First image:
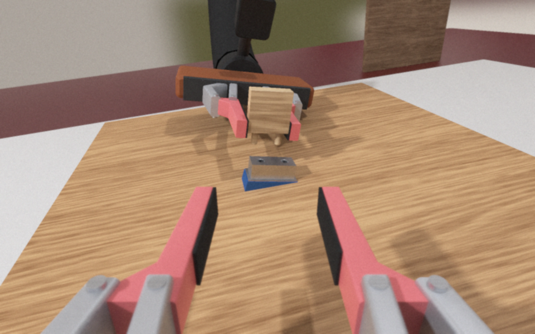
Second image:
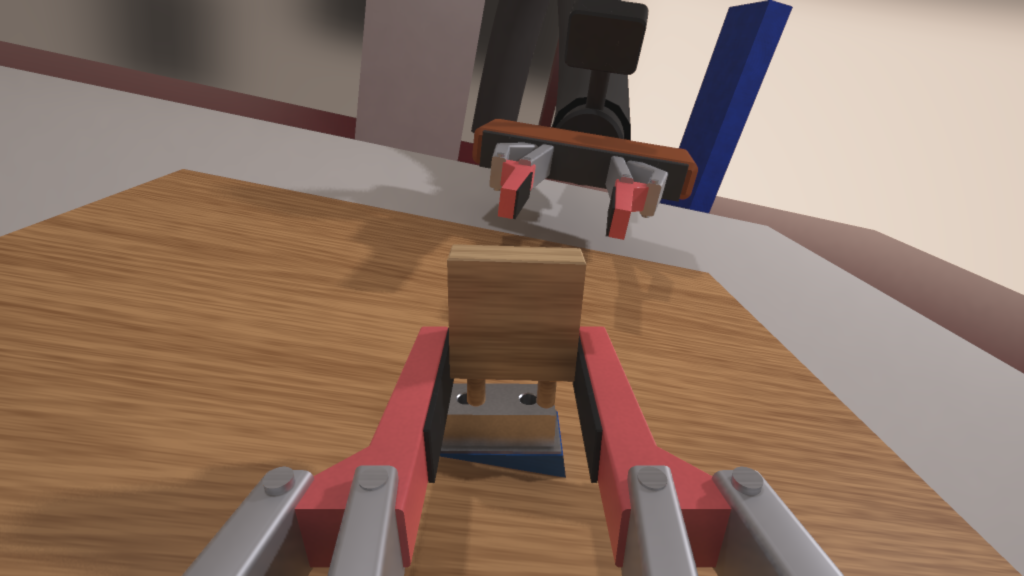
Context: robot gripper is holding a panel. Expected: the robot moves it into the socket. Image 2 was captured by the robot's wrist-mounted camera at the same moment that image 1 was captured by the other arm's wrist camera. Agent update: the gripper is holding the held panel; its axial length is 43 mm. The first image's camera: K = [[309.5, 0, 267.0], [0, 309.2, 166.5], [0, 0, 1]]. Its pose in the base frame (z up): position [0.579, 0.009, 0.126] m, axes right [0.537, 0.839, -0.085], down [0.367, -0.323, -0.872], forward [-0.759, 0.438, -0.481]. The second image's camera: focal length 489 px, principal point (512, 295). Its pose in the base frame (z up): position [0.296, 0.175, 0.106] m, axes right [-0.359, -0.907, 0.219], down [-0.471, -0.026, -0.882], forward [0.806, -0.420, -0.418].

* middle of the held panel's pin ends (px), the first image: (265, 144)
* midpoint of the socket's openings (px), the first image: (272, 160)
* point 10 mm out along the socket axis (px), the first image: (274, 148)
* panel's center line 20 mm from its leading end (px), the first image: (268, 119)
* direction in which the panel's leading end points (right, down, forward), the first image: [-0.10, 0.89, 0.45]
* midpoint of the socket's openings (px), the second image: (497, 398)
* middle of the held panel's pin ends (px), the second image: (510, 403)
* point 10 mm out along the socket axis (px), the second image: (497, 370)
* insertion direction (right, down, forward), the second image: [-0.01, 0.90, 0.43]
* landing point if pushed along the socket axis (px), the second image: (510, 427)
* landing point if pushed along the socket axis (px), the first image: (264, 153)
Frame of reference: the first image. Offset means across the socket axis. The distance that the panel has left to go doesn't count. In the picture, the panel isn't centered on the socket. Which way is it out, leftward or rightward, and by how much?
Leftward, 7.1 mm
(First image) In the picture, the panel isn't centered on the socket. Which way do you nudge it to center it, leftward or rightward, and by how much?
Rightward, 7.1 mm
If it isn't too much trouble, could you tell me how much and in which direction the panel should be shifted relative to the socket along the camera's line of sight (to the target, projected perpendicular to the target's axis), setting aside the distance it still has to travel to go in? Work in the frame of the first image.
11.3 mm toward the camera
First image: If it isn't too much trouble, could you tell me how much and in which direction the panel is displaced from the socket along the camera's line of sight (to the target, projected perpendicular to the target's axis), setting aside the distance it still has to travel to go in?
11.3 mm away from the camera
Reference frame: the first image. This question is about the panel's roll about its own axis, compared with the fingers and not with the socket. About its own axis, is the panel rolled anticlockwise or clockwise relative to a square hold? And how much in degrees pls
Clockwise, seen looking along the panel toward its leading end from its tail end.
0 degrees
